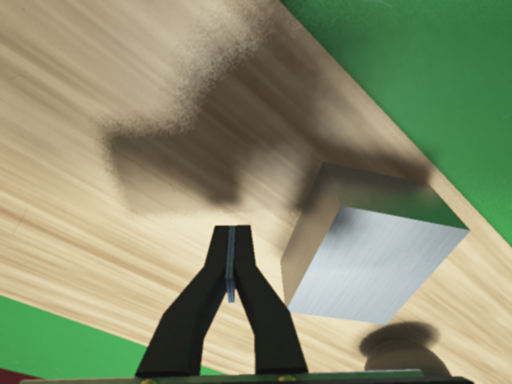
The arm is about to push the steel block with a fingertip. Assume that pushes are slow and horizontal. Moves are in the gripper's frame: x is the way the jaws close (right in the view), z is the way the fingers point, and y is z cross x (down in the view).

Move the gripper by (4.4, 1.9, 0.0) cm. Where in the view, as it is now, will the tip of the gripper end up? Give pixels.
(322, 263)

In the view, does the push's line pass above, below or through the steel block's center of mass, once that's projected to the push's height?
Below it

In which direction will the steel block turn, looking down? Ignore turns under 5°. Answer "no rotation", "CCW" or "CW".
CCW
